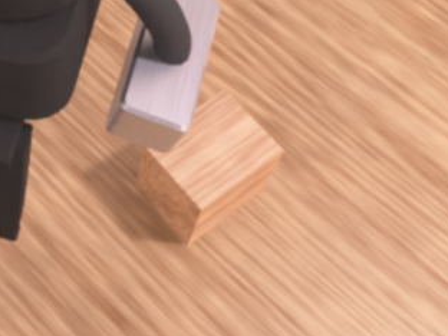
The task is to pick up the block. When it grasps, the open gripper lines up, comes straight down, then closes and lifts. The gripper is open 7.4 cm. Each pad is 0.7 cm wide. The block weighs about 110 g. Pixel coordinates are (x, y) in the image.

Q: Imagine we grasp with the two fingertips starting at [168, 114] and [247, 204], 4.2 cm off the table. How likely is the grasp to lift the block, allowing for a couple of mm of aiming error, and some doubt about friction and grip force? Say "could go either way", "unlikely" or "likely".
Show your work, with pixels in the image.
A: Way in: clear.
The fingers overlap it by 1.5 cm from their tips.
Width at the pads: 5.0 cm
Once gripped, the pads press on it head-on.
Weight: about 110 g
Center of mass: [206, 168], 0.2 cm horizontally from the middle of where it's gripped
The pads can hold that.
Answer: likely
